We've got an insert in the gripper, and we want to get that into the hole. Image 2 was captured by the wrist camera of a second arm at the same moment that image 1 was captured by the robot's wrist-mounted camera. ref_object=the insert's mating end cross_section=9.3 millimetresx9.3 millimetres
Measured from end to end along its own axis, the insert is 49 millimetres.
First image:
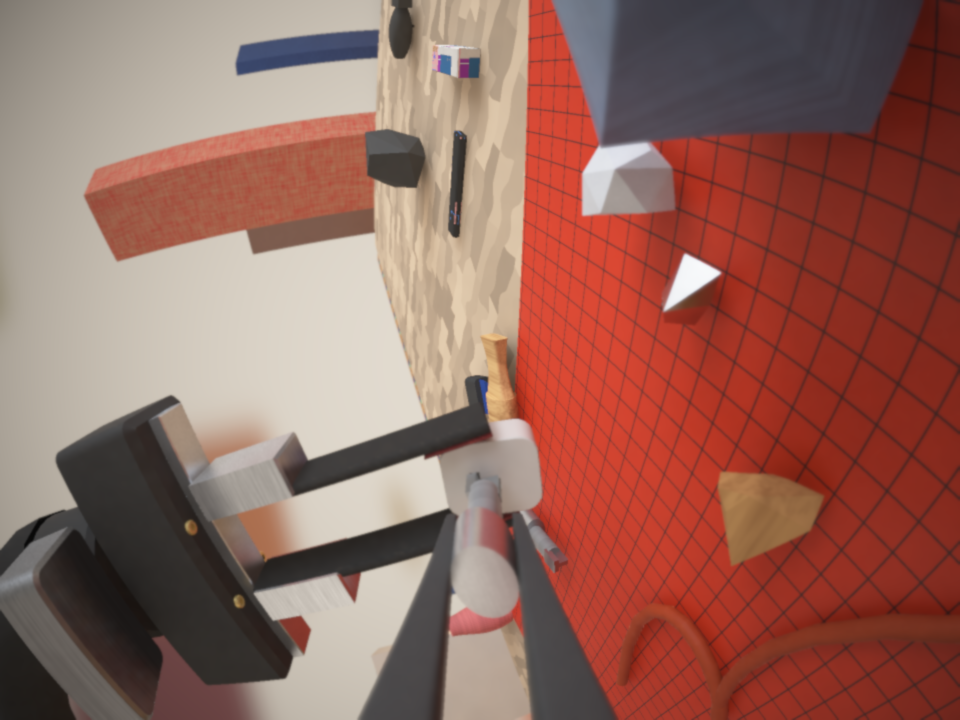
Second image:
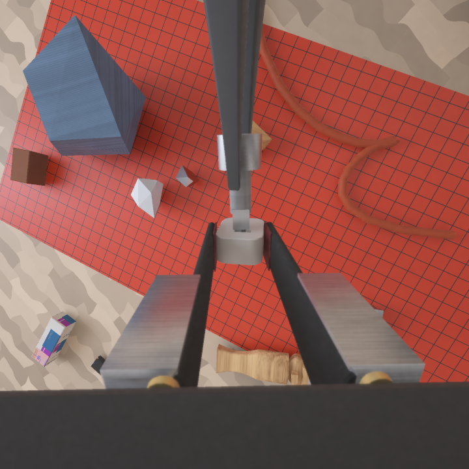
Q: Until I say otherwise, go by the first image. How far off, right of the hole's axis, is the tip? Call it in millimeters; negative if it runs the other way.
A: -0.2

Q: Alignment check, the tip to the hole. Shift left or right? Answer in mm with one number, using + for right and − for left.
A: 0.2

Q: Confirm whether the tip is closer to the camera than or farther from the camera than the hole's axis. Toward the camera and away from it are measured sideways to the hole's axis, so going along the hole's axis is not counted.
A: Closer

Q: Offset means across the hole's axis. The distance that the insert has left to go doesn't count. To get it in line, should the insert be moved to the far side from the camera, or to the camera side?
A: To the far side from the camera, 1.4 mm.

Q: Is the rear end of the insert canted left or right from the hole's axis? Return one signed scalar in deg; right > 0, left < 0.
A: -1

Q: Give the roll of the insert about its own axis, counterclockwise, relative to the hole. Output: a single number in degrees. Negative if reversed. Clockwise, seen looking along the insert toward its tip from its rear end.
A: 9

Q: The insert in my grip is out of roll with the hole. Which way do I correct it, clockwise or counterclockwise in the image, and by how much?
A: Clockwise, by 9°.

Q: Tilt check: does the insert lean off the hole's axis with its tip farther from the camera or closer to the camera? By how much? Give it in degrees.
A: 0°
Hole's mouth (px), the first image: [485, 484]
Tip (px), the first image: [485, 482]
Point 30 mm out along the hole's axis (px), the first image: [487, 538]
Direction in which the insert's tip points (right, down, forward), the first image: [0.01, -0.22, 0.98]
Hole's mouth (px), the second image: [243, 228]
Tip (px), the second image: [240, 226]
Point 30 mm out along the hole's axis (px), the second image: [243, 176]
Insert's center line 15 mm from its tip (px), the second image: [240, 201]
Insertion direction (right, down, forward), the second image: [0.02, 0.91, 0.42]
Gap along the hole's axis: 1.3 mm
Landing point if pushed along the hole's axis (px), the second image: [240, 228]
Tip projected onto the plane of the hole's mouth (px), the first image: [485, 480]

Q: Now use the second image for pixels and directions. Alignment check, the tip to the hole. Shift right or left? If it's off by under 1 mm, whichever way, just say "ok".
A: Right

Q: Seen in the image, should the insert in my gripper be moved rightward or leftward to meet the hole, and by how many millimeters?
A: Rightward, 1.4 mm
